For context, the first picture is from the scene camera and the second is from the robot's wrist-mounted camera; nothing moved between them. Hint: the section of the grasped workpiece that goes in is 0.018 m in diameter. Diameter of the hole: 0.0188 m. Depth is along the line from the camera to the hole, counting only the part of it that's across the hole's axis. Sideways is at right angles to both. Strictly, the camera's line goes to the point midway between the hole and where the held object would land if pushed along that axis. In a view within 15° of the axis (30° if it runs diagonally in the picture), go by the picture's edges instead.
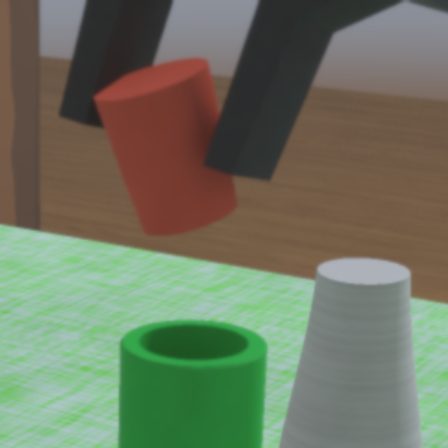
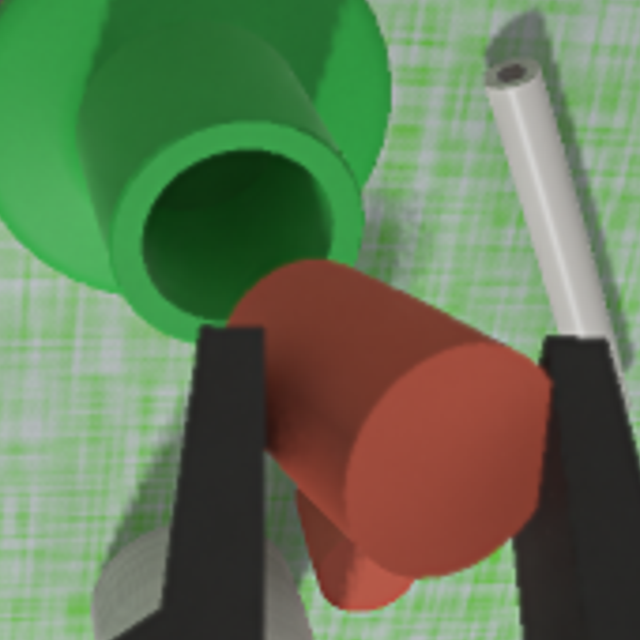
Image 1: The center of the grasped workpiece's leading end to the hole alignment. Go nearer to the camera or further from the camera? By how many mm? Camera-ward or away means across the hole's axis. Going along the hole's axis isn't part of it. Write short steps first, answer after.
Image 1: leading end at (190, 216), hole at (193, 342)
Image 2: leading end at (303, 350), hole at (238, 237)
Let g be the gap along the axis, d the offset away from image 1's camera, and s the offset to the right in image 1
s ≈ -1.3 mm
In image 1 it looks 20.8 mm out along the axis: 0.95 g + 0.33 d = 20.8
In image 2 it looks 10.9 mm out along the axis: 0.51 g + 0.86 d + 0.03 s = 10.9
Solving: g = 22.0 mm, d = -0.3 mm
Answer: 0.3 mm further
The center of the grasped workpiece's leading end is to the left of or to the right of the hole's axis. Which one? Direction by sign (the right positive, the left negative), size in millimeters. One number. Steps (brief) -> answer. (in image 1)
Leading end at (190, 216), hole at (193, 342)
Gap along the axis ≈ 22.2 mm
Pushed straight in, it lands at (186, 342)
Its miss has a component of 7.4 px to the left
Scale that way ≈ 5.89 px/mm
Offset = 7.4 / 5.89 = 1.3 mm
Answer: -1.3
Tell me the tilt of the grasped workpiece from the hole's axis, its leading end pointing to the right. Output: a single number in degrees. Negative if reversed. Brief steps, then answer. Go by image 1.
Leading end at (190, 216)
20 mm back along its center line: (157, 102)
If it were straight, that would be at (193, 96)
The difference has a component of 36.4 px to the left
At about 6.23 px/mm, that's 36.4 / 6.23 = 5.8 mm
Its rear end leans asin(5.8 / 20) = 17° that way, so its leading end points to the right
Answer: 17
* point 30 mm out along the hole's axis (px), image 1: (199, 169)
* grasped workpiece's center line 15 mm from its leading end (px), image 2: (394, 417)
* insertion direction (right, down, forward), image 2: [-0.18, -0.57, 0.80]
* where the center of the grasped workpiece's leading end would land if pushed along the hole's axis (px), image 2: (248, 227)
